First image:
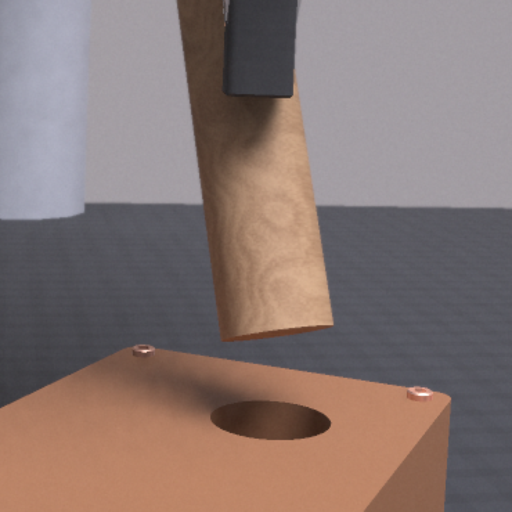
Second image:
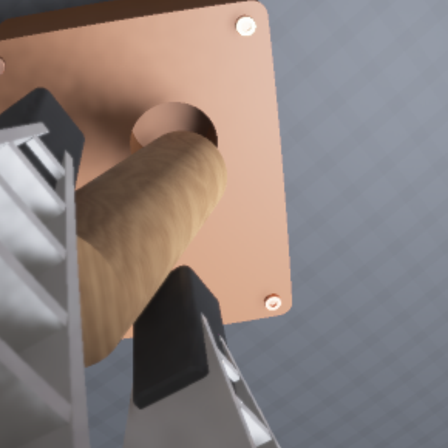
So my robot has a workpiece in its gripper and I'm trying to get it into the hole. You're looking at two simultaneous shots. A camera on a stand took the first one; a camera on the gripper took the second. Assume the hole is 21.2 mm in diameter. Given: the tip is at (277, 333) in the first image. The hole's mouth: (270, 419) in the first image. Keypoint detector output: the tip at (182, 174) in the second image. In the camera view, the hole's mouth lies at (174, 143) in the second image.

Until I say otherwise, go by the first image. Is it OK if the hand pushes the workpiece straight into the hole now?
No. Swing the workpiece's back end 11° right and 18° closer to the camera, pivoting on its tip. Move the workpiece 1 mm farther from the camera. Then guide it straight in.
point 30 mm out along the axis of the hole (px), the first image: (278, 250)
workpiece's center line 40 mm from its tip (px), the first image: (245, 110)
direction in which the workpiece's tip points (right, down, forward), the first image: [0.13, 0.97, -0.20]
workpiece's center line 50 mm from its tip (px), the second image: (100, 253)
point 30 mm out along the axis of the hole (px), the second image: (182, 200)
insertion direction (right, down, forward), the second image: [-0.03, -0.33, 0.94]
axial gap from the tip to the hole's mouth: 16 mm
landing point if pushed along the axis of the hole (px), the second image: (178, 147)
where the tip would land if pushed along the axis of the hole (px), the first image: (273, 422)
